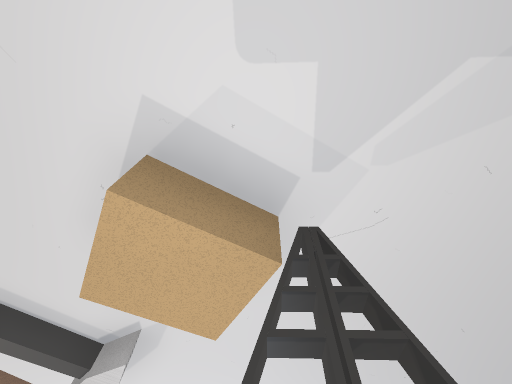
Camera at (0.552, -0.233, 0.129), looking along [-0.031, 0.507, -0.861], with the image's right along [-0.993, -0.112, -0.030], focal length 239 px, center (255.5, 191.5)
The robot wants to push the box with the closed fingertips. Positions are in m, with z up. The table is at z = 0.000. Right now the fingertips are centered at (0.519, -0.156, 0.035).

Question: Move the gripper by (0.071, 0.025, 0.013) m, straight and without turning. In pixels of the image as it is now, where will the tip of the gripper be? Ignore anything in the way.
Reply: (161, 274)

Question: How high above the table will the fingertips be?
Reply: 0.047 m

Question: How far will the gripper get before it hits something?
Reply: About 0.016 m
